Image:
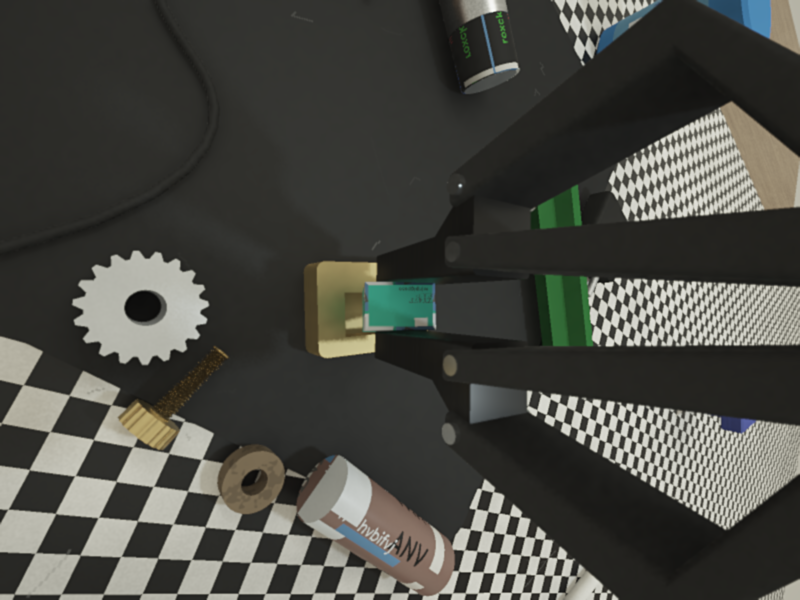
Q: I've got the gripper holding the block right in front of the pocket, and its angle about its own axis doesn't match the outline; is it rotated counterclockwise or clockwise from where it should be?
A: It's rotated 3° clockwise from where it should be.

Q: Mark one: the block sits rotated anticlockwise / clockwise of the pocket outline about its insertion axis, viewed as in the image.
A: clockwise

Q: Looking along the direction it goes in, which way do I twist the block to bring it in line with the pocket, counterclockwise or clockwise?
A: Twist it 3° counterclockwise.

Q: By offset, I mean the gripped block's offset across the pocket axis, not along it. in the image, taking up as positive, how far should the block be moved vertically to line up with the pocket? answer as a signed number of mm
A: -1.0 mm

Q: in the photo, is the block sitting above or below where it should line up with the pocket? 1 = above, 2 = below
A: 1

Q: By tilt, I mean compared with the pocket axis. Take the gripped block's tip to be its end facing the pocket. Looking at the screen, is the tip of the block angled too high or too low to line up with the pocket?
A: Too low

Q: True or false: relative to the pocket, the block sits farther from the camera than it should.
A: True

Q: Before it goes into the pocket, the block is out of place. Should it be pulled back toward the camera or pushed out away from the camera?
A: Pulled back

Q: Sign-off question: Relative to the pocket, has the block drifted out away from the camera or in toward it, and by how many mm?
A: Out away from the camera, 4.7 mm

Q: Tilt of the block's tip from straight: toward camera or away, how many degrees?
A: Away, 29°

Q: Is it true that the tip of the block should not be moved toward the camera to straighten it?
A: No

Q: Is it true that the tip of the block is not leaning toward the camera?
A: Yes
